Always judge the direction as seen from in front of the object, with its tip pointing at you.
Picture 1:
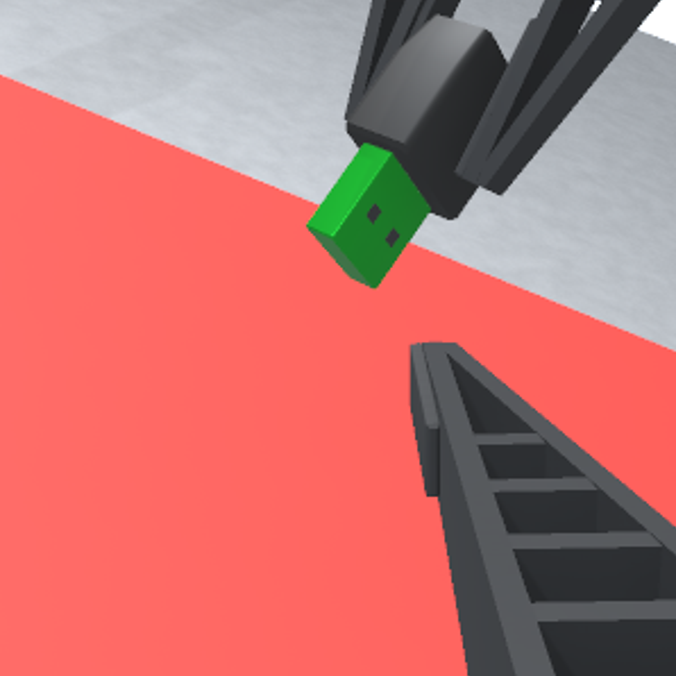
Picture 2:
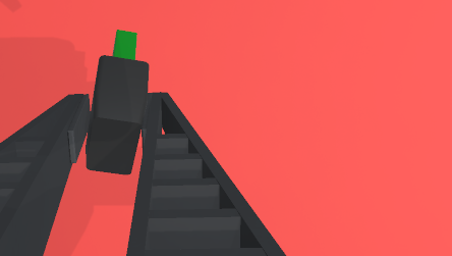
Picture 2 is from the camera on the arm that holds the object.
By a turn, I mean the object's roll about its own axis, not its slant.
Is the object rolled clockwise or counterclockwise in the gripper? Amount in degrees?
Counterclockwise, 13°
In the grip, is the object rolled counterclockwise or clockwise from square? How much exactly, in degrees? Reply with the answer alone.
Counterclockwise, 13°
